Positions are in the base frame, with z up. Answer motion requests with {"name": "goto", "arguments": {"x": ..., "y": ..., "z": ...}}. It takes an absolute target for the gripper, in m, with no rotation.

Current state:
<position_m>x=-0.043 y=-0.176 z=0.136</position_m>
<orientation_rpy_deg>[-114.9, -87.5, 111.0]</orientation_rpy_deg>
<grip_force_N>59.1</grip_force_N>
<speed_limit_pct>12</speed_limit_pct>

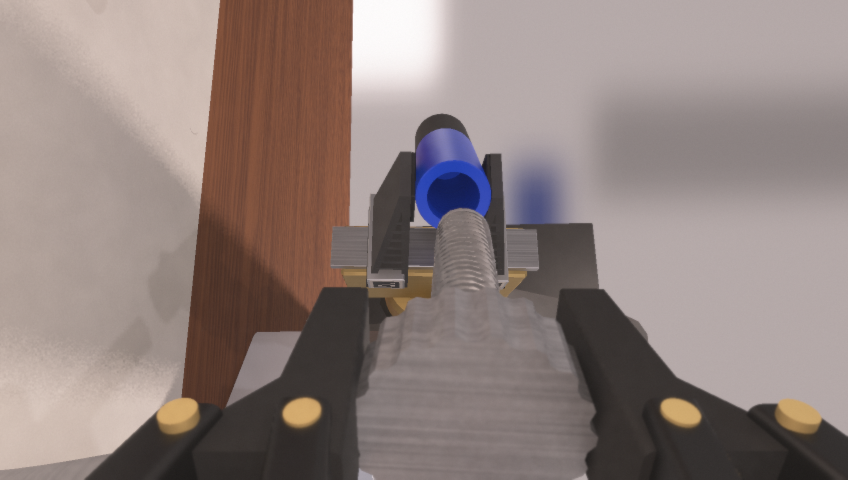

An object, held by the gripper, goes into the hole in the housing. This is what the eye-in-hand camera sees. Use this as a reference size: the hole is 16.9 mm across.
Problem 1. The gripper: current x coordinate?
-0.043 m
